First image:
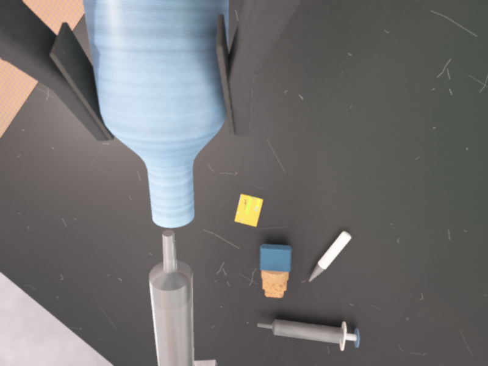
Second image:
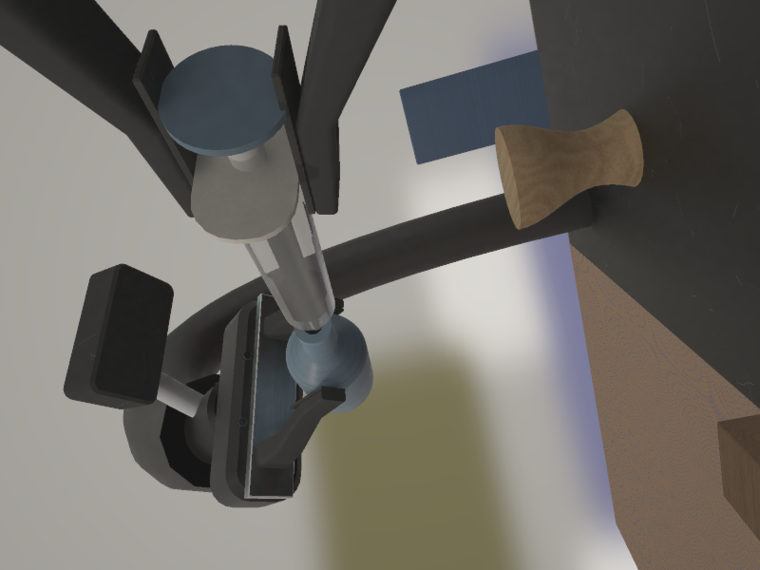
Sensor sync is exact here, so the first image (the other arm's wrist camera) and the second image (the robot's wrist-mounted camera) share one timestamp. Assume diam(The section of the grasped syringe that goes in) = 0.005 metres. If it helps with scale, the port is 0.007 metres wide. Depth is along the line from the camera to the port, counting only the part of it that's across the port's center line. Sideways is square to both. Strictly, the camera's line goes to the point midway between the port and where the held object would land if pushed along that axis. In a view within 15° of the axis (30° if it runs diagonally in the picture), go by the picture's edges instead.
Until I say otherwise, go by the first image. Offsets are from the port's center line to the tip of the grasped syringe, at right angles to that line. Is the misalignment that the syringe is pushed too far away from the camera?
Yes
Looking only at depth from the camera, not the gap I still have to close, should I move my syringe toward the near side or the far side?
Toward the near side.
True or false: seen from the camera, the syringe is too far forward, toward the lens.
False
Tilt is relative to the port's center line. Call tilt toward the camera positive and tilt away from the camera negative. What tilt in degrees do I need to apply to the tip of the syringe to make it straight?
-2°
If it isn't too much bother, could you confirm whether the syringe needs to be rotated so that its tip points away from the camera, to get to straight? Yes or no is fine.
Yes
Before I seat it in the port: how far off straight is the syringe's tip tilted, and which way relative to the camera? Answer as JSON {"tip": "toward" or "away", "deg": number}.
{"tip": "toward", "deg": 2}
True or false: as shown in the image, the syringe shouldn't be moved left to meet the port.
True
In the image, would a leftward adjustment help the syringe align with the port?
No
